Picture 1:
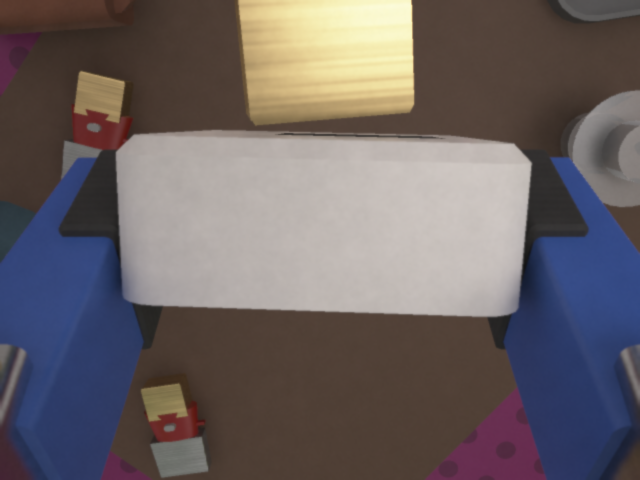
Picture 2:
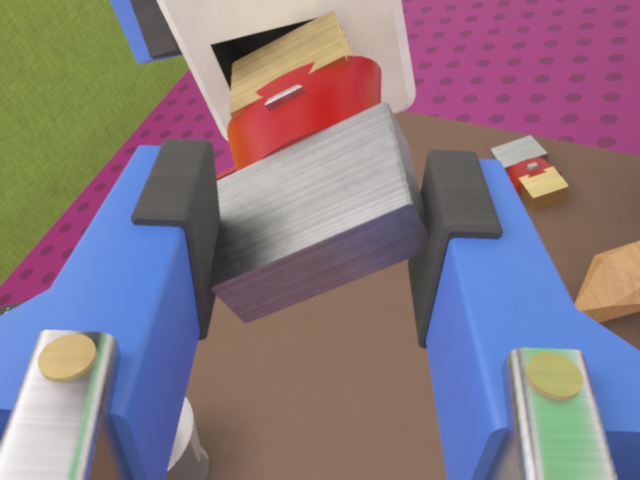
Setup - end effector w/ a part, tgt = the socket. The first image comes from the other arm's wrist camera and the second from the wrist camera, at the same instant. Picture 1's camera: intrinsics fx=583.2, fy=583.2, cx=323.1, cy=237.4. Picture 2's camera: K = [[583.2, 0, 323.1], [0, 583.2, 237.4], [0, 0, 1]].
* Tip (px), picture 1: (326, 116)
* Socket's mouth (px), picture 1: (358, 135)
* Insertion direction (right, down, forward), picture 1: [-0.02, 0.98, 0.19]
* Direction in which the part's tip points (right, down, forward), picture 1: [0.07, 0.96, 0.26]
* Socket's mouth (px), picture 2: (274, 60)
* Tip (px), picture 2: (297, 62)
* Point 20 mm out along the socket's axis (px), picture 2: (270, 119)
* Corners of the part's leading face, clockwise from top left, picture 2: (235, 61), (330, 10), (357, 64), (267, 109)
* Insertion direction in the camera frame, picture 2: [-0.02, -0.75, 0.66]
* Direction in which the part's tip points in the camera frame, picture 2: [-0.09, -0.68, 0.73]
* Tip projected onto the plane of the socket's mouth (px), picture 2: (297, 55)
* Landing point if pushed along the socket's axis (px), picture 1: (325, 134)

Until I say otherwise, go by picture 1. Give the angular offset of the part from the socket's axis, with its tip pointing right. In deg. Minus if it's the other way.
5

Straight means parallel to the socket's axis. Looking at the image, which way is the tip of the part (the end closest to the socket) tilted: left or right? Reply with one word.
right

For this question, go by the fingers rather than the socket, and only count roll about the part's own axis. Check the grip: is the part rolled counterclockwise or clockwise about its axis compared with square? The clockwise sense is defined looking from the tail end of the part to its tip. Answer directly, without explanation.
Counterclockwise

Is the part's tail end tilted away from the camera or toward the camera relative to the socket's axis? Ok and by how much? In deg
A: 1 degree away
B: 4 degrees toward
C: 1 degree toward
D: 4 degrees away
B

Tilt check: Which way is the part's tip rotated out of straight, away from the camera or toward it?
The tip is rotated 4° away from the camera.

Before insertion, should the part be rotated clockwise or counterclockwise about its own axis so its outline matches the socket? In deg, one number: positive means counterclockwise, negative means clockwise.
-12

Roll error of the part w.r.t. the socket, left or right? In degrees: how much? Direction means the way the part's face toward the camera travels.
Right, 12 degrees

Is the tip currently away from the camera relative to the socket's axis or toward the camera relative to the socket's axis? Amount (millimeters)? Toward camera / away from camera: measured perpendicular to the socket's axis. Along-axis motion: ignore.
Away, 0.2 mm

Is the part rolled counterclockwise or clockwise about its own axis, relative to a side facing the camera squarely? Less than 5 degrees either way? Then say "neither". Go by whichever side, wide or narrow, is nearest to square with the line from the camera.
Counterclockwise

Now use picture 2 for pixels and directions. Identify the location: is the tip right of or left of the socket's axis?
Right
